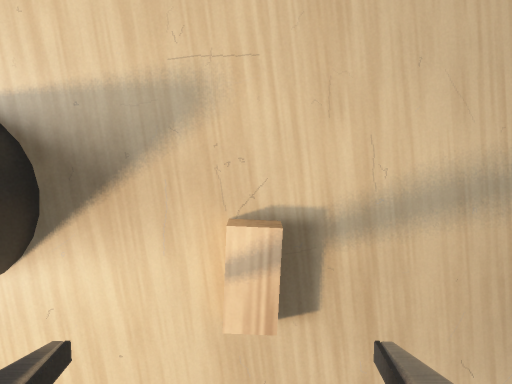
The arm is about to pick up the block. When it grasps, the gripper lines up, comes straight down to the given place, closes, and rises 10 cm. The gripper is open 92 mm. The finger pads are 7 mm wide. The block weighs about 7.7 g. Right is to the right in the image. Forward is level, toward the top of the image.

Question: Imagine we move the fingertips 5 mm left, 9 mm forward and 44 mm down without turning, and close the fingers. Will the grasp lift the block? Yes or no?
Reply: Yes

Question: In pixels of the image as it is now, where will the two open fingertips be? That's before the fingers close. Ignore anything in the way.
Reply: [104, 274] and [330, 274]
